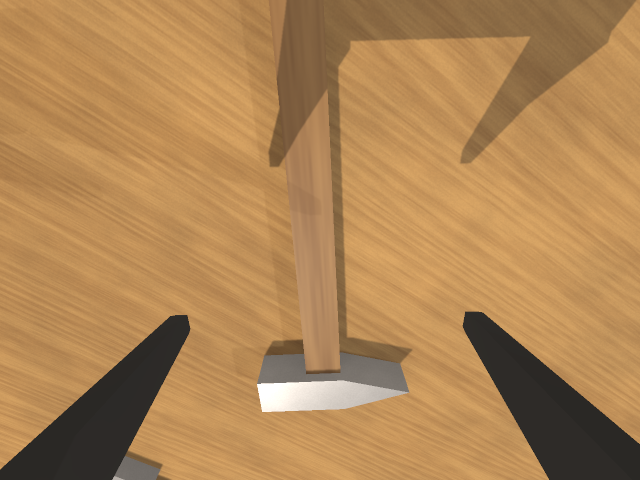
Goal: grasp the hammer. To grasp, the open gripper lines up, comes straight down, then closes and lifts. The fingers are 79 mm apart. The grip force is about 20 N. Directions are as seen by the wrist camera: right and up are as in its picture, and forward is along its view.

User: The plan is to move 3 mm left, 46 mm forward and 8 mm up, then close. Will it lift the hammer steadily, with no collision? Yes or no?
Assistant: No
